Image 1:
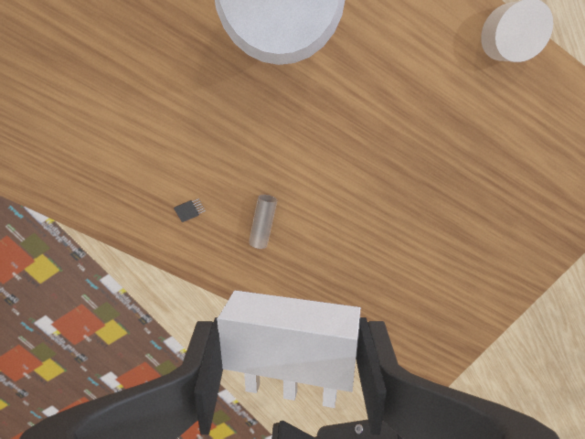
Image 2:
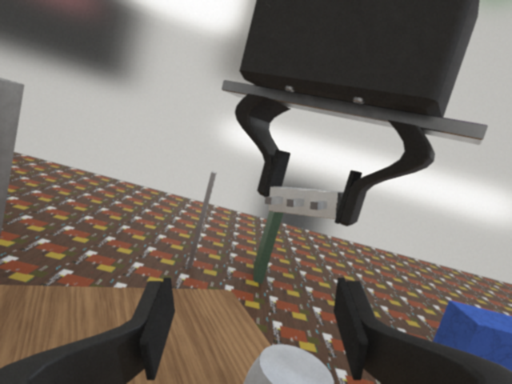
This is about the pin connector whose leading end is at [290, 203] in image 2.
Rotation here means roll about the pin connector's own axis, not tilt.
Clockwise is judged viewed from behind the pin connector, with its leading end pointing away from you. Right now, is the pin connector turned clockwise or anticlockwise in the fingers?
clockwise

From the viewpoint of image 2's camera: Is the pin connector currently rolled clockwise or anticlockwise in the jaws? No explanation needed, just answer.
anticlockwise

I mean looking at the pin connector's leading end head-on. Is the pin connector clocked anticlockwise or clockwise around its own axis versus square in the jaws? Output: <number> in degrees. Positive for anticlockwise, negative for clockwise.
13

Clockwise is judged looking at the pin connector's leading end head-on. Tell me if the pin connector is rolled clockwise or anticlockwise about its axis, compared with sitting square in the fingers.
anticlockwise
